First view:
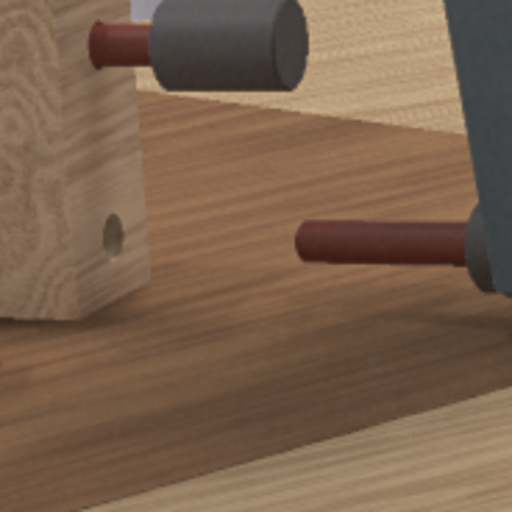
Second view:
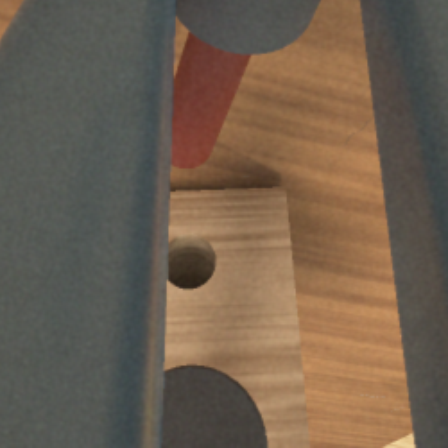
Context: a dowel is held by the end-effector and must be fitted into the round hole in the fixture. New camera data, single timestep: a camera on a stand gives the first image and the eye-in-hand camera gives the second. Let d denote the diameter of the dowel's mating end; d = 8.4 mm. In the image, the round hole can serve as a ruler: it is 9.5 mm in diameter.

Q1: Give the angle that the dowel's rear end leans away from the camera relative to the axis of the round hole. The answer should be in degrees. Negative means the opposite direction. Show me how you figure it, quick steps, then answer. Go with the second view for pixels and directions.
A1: Tip at (184, 142)
30 mm back along its center line: (223, 32)
If it were straight, that would be at (180, 22)
The difference has a component of 9.9 px closer to the camera
At about 6.82 px/mm, that's 9.9 / 6.82 = 1.5 mm
Its rear end leans asin(1.5 / 30) = 3° that way, so its tip points farther from the camera
Final answer: -3
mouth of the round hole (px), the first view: (113, 237)
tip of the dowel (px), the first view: (305, 241)
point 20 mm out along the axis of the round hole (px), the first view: (205, 239)
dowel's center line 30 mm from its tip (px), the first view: (440, 243)
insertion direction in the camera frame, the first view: [-0.90, -0.04, 0.42]
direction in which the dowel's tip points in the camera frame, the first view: [-0.81, -0.04, 0.58]
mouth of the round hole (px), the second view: (188, 261)
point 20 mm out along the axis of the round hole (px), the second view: (186, 208)
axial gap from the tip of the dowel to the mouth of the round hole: 41.0 mm
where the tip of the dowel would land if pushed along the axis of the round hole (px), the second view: (188, 261)
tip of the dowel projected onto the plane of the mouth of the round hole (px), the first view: (113, 237)
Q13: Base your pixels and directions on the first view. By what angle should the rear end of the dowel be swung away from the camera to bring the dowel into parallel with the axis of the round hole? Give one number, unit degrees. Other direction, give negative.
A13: 11
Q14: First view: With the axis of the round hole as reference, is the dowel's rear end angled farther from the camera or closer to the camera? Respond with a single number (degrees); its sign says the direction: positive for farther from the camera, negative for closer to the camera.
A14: -11
